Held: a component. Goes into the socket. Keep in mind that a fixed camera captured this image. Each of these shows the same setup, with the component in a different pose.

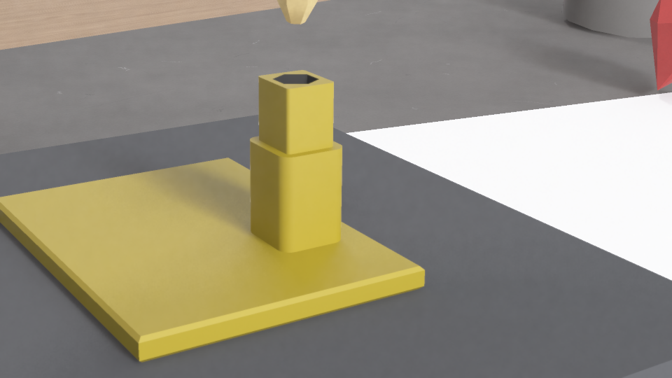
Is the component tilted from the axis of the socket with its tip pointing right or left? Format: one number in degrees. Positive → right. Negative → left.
-3
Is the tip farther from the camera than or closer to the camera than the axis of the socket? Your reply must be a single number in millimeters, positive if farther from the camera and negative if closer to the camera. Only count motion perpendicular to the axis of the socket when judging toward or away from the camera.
1
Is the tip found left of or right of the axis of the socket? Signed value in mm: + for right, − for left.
0
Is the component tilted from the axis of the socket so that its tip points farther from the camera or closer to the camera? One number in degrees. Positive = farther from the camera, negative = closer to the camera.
5
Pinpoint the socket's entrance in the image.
[295, 79]
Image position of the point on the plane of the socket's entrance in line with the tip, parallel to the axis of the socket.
[295, 78]
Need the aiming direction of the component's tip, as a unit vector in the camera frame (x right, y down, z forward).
[-0.06, 0.91, 0.41]

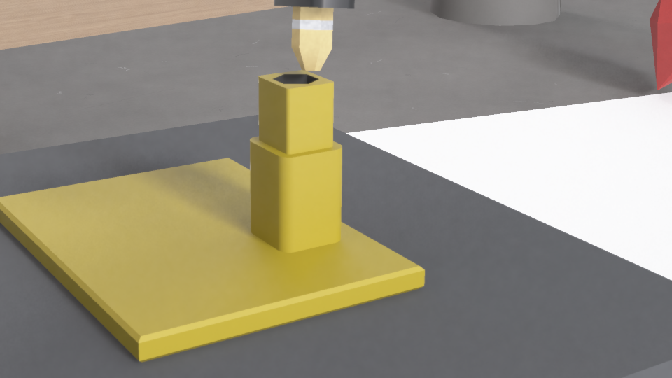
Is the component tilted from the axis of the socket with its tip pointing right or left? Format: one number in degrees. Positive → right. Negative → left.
-2
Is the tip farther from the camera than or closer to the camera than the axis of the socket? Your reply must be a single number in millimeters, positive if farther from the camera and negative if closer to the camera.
-1
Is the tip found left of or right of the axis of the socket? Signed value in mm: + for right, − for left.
3
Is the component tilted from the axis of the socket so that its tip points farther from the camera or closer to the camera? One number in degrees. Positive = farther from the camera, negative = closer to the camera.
-10
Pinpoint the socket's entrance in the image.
[295, 79]
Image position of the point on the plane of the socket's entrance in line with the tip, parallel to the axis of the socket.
[310, 80]
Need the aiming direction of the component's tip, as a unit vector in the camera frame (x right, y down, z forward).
[-0.04, 0.99, 0.16]

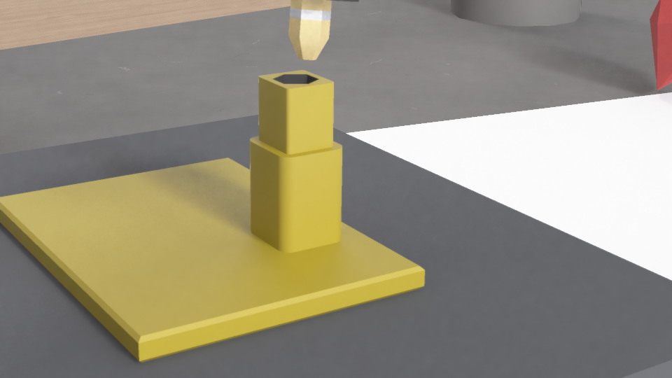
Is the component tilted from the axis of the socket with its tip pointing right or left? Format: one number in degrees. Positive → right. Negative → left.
-4
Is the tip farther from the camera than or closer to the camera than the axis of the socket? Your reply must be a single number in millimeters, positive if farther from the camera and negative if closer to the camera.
2
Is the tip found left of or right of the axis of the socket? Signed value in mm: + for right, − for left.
2
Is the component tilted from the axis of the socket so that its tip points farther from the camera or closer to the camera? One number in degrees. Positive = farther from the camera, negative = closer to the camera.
-7
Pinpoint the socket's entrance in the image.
[295, 79]
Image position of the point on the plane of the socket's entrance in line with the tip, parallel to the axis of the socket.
[306, 77]
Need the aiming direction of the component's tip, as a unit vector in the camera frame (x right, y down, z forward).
[-0.08, 0.98, 0.20]

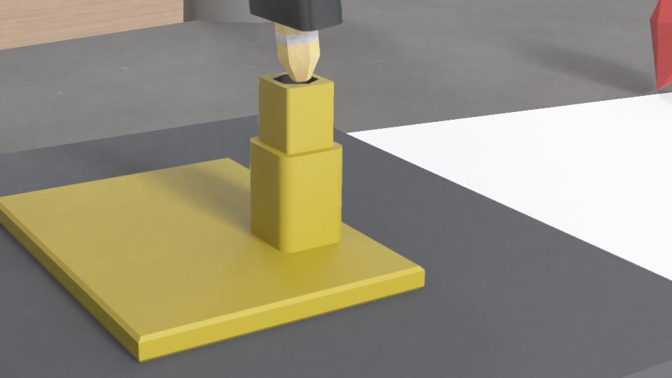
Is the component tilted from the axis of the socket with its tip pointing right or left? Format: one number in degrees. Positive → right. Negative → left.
6
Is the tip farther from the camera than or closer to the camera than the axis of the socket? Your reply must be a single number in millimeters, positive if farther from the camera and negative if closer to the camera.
-6
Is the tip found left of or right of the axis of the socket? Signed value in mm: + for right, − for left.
1
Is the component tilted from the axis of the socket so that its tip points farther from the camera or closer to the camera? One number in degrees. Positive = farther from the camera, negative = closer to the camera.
4
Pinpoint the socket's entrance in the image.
[295, 79]
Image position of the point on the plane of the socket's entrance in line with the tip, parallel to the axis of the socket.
[301, 86]
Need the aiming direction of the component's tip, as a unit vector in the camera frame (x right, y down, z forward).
[0.08, 0.91, 0.40]

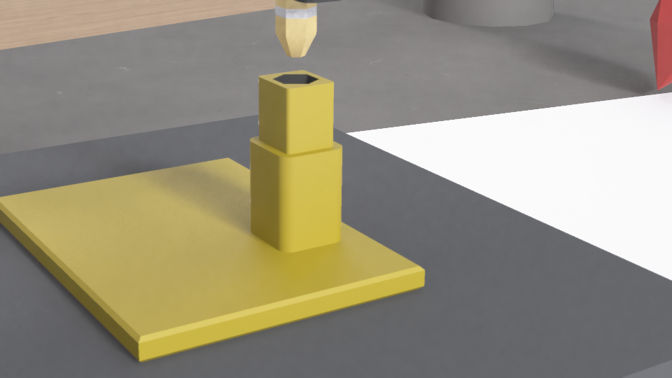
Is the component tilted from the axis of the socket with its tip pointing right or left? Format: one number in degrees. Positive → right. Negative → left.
0
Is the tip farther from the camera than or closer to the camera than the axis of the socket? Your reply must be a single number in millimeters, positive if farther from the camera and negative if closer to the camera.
0
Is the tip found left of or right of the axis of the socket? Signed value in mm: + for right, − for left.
0
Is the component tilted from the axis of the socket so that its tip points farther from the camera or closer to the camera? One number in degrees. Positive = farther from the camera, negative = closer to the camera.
0
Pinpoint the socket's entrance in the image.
[295, 79]
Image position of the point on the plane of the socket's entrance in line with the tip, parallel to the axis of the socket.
[295, 79]
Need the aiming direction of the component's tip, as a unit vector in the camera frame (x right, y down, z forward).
[-0.01, 0.94, 0.33]

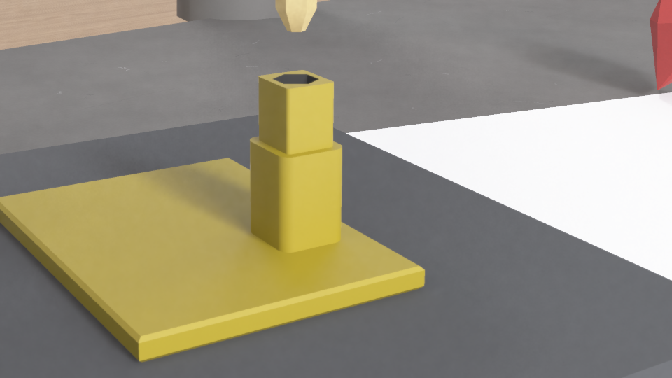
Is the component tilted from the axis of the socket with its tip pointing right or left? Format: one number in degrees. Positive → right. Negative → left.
0
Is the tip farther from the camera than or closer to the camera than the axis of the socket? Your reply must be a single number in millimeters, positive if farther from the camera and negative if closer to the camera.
0
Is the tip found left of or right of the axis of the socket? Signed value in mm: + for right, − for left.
0
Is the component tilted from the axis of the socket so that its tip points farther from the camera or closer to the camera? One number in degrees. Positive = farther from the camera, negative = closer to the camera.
0
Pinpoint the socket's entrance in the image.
[295, 79]
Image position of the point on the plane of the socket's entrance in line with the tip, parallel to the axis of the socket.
[296, 79]
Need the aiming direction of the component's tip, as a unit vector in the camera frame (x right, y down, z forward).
[-0.01, 0.95, 0.33]

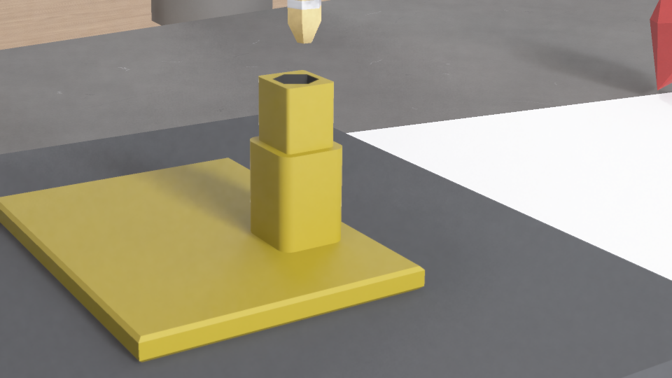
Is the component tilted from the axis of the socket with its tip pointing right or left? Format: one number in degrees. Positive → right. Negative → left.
1
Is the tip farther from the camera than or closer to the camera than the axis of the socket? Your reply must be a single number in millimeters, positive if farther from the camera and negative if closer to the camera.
32
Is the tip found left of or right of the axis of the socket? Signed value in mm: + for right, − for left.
2
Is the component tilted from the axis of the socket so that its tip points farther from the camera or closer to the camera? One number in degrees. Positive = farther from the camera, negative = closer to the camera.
1
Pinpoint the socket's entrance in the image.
[295, 79]
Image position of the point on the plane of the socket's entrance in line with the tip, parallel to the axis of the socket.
[304, 47]
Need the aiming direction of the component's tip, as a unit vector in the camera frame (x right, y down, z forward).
[0.00, 0.94, 0.34]
